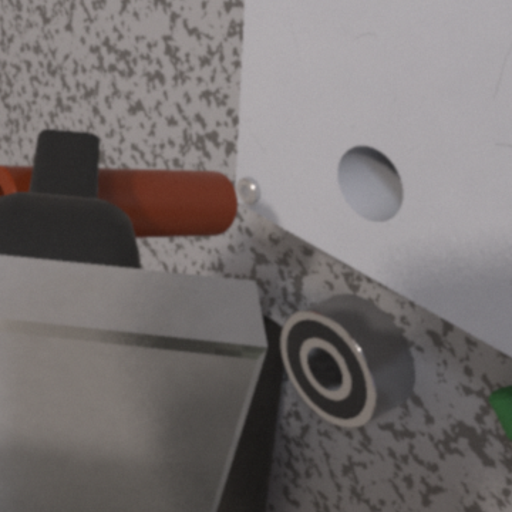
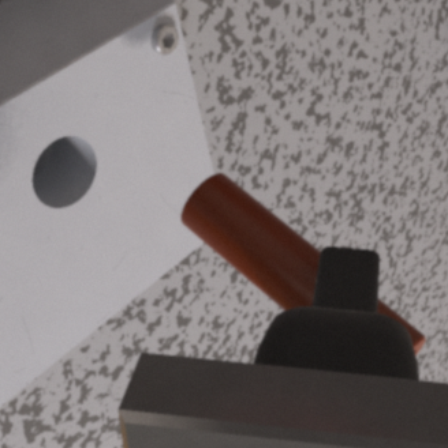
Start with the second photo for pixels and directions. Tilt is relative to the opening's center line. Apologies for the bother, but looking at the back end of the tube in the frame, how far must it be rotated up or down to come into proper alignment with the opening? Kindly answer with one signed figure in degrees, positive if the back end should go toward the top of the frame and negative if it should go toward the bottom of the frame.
+11°
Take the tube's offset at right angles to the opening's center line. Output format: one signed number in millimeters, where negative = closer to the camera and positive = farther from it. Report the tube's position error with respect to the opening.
6.0
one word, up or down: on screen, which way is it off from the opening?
up
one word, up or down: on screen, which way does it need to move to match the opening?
down
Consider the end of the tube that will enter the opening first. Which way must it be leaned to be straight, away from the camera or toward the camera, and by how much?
Away from the camera, 14°
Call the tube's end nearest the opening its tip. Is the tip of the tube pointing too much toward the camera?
Yes
